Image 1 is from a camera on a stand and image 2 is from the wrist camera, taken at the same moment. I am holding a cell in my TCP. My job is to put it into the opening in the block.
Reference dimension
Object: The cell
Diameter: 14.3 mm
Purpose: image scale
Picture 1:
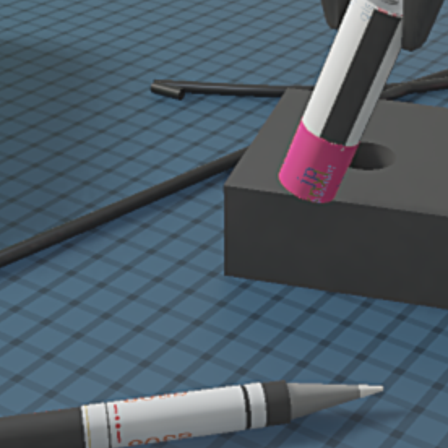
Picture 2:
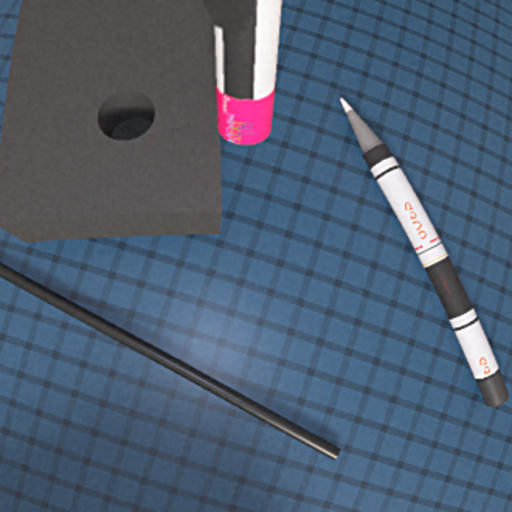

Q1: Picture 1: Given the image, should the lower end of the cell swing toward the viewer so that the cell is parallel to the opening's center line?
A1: Yes
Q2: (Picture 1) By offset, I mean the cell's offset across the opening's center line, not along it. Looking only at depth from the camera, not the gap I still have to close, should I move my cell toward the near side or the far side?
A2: Toward the far side.
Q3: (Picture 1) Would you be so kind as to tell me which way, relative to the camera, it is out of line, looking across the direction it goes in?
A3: Toward the camera
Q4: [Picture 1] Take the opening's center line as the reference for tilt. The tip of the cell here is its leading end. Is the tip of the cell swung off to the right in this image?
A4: No.
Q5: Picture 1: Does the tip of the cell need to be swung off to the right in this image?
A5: Yes.
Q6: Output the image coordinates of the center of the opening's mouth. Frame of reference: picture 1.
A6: (364, 155)
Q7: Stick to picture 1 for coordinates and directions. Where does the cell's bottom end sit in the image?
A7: (306, 186)
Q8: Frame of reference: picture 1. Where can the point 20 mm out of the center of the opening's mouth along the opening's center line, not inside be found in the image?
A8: (368, 85)
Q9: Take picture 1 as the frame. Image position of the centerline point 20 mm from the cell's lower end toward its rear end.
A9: (337, 115)
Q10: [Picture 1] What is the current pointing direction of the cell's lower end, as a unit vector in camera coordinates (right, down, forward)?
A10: [-0.36, 0.79, 0.49]
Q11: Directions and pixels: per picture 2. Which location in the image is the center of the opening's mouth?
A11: (126, 114)
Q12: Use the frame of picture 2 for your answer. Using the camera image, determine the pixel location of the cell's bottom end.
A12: (244, 126)
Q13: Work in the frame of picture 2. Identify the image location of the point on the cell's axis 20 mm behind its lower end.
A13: (245, 70)
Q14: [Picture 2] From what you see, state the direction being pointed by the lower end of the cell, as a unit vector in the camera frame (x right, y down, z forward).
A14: [0.04, 0.28, 0.96]
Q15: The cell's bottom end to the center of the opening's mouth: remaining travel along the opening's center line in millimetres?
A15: 6 mm
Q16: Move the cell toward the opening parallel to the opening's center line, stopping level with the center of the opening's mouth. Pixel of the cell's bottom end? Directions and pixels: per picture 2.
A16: (242, 136)
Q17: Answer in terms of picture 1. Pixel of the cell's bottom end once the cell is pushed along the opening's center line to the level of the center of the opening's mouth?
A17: (306, 209)
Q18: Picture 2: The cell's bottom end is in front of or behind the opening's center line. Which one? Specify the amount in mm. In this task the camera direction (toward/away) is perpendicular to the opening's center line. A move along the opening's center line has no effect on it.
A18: 11 mm in front
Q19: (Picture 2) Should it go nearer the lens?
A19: No
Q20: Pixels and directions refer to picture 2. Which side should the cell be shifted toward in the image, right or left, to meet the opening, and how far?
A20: Left, 32 mm
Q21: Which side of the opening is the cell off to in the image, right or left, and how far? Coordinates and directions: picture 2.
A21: Right, 32 mm
